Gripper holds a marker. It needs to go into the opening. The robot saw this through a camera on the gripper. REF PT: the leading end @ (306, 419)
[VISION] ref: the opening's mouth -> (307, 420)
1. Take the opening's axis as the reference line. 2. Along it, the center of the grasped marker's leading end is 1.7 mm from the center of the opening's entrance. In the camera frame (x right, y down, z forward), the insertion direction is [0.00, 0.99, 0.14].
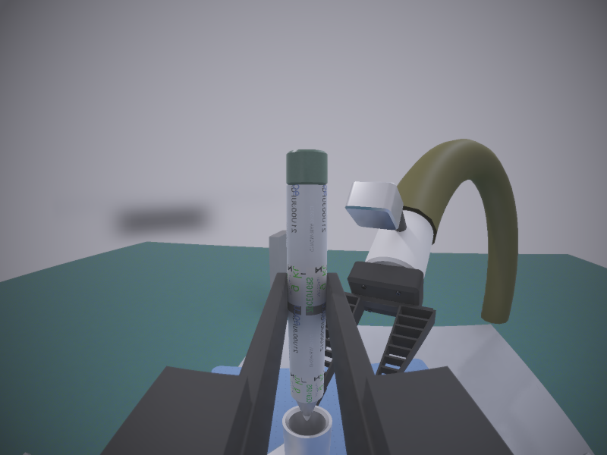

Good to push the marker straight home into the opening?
Yes. It's lined up and straight, so slide it straight in.
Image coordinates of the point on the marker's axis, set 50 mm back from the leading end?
(306, 350)
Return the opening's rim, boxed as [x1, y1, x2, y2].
[288, 408, 326, 433]
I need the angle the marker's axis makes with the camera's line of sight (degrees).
43°
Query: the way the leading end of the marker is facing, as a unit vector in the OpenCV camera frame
[0.00, 0.99, 0.14]
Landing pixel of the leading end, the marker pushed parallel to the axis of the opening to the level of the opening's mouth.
(306, 421)
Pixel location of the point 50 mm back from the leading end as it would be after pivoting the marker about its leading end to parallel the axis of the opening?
(306, 350)
